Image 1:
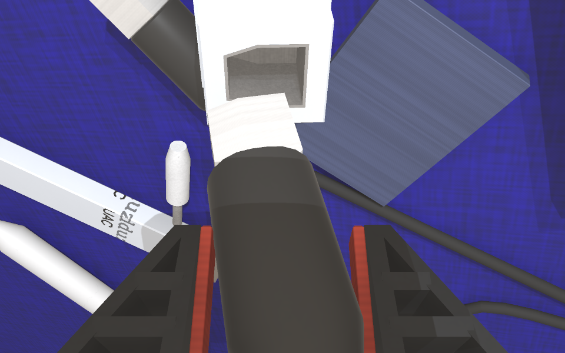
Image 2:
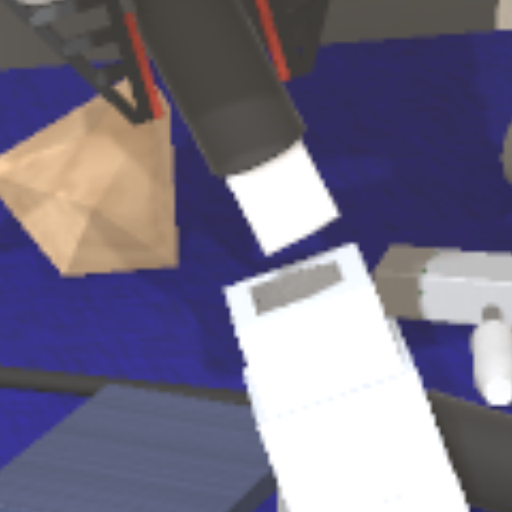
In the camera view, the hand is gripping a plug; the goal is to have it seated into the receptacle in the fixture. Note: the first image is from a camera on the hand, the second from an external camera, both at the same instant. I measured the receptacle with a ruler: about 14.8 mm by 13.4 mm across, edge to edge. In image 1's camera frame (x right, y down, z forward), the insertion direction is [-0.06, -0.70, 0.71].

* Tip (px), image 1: (246, 123)
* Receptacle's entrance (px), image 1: (266, 78)
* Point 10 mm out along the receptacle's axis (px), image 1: (268, 109)
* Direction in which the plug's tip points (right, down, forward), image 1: [-0.19, -0.70, 0.68]
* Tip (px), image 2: (299, 226)
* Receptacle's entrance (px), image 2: (296, 286)
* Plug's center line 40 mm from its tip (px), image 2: (196, 31)
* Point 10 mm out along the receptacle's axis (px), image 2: (278, 235)
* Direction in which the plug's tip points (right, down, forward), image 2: [0.48, 0.85, 0.23]
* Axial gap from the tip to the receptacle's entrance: 8.6 mm
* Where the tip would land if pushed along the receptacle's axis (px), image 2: (315, 270)
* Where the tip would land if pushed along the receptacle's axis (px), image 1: (246, 96)

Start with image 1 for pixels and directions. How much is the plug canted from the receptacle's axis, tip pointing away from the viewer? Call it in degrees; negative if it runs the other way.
-1

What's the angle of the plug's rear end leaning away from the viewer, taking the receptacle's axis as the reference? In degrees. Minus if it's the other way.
1

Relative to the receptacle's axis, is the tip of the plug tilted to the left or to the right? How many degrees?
Left, 8 deg

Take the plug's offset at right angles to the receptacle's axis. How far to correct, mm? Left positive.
-4.1 mm

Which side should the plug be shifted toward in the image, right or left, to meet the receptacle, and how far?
Right, 4.1 mm

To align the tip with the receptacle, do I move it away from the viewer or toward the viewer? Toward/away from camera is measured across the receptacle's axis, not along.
Toward

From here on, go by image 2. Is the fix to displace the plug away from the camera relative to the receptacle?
No

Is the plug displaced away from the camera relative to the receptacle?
Yes

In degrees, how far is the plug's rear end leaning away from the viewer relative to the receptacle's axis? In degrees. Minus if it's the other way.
1

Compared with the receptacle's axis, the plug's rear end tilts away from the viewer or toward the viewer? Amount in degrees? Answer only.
Away, 1 deg

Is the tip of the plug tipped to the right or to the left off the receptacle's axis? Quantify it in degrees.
Right, 8 deg

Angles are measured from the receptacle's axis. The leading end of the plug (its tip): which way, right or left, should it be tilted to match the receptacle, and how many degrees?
Left, 8°

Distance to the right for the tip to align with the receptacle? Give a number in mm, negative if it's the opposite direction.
-4.0

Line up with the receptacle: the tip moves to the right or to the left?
Left
